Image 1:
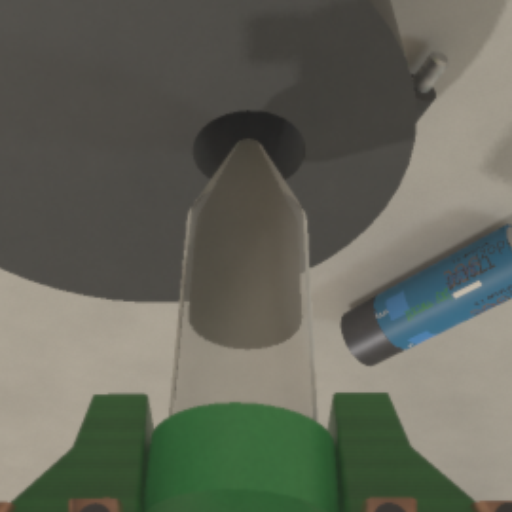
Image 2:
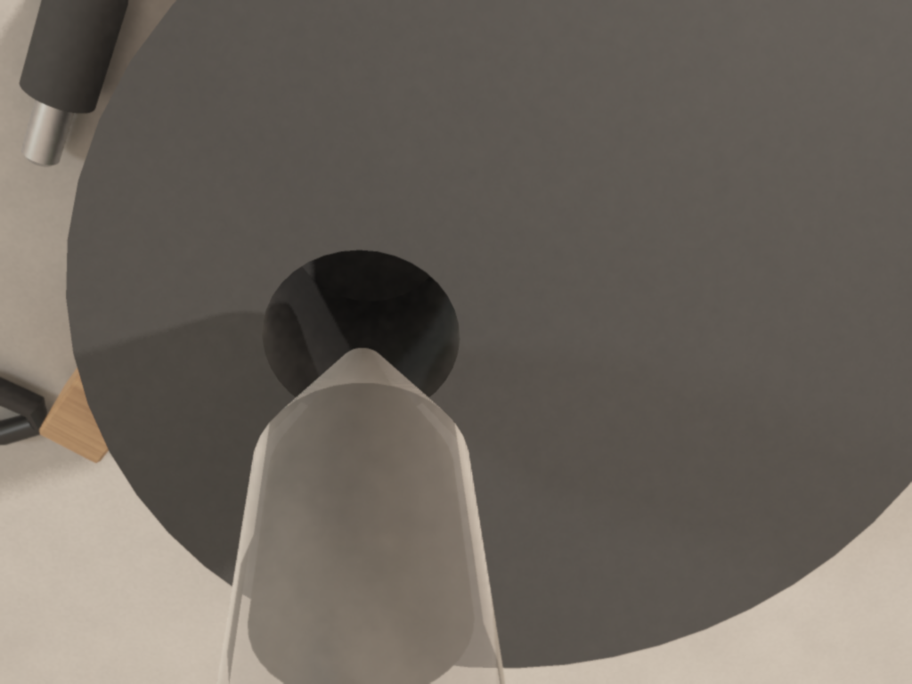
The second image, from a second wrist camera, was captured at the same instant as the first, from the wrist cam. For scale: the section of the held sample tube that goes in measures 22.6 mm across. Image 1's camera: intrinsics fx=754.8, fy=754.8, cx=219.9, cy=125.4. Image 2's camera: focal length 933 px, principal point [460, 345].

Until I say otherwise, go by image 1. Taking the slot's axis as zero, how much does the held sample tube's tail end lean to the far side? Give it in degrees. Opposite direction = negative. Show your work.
If it were straight, the held sample tube would be seen about 45° from end-on
It's seen about 45° from end-on
Its tail end leans 45 - 45 = 0°
So: 0

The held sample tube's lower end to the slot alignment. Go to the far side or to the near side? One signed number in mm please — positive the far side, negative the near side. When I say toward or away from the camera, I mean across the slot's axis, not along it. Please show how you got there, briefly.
Image 1: tip at [248, 148], slot at [249, 152]
Image 2: tip at [362, 367], slot at [361, 339]
Let g be the gap along the axis, d the offset away from image 1's camera, and s the offset to the right in image 1
s ≈ -0.1 mm
In image 1 it looks -0.8 mm out along the axis: 0.71 g + 0.7 d = -0.8
In image 2 it looks 3.4 mm out along the axis: 0.5 g - 0.86 d + 0.06 s = 3.4
Solving: g = 1.8 mm, d = -2.9 mm
So: +2.9

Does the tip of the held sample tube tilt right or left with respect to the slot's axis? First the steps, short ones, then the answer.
Tip at [248, 148]
50 mm back along its center line: [243, 366]
If it were straight, that would be at [254, 369]
The difference has a component of 10.7 px left
At about 6.22 px/mm, that's 10.7 / 6.22 = 1.7 mm
Its tail end leans asin(1.7 / 50) = 2° that way, so its tip points right
So: Right

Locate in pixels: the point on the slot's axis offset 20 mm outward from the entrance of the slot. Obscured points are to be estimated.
[251, 225]

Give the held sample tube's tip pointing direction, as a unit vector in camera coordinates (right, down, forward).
[0.04, -0.68, 0.73]

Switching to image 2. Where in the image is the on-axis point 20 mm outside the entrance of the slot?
[355, 435]

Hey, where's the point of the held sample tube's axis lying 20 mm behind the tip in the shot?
[362, 470]

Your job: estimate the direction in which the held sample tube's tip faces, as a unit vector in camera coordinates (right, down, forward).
[-0.09, -0.52, 0.85]

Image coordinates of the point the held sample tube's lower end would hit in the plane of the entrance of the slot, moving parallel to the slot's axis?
[362, 359]

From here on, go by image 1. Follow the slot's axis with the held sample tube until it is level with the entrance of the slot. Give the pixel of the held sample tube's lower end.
[248, 142]

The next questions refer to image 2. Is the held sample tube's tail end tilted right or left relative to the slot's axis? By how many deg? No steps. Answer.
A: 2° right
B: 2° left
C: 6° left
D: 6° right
A
